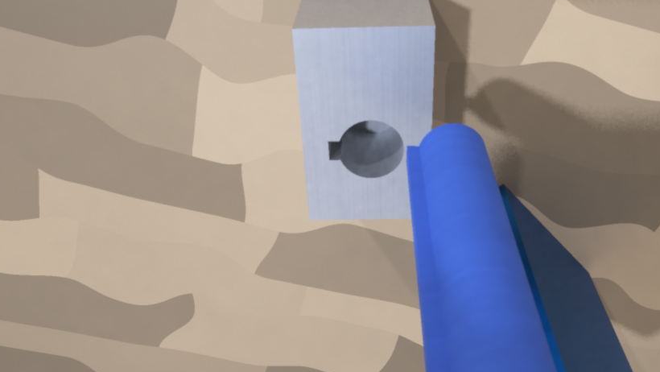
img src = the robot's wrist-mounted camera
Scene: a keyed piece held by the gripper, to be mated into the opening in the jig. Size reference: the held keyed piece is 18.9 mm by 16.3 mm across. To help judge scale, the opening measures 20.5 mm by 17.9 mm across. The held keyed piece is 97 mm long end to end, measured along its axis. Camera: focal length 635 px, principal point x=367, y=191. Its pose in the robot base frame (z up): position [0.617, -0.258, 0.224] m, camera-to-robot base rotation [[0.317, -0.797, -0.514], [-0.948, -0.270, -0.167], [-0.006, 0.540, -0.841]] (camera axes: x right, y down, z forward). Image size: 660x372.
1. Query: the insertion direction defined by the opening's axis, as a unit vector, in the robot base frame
[0.00, 0.00, -1.00]
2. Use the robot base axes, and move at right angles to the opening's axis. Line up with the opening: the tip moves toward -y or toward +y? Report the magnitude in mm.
+y, 15 mm
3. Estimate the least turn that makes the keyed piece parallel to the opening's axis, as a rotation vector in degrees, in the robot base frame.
[0, 0, 0]
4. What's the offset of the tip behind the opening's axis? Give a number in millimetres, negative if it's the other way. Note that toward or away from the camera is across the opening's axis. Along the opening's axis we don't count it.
-7
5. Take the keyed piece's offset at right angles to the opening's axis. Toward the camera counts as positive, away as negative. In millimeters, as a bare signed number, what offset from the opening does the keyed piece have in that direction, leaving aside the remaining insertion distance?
7
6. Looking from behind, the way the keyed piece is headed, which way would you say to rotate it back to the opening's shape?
Counterclockwise.
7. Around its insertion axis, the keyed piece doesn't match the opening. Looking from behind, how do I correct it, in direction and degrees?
Counter-clockwise by 2°
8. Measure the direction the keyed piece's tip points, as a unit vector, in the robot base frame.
[0.00, 0.00, -1.00]
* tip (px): x=451, y=153
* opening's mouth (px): x=371, y=150
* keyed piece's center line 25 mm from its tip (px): x=464, y=212
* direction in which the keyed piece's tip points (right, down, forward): [0.01, -0.54, 0.84]
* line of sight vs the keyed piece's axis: 30°
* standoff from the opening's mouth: 18 mm
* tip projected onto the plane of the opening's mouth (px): x=444, y=119
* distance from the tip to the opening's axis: 21 mm
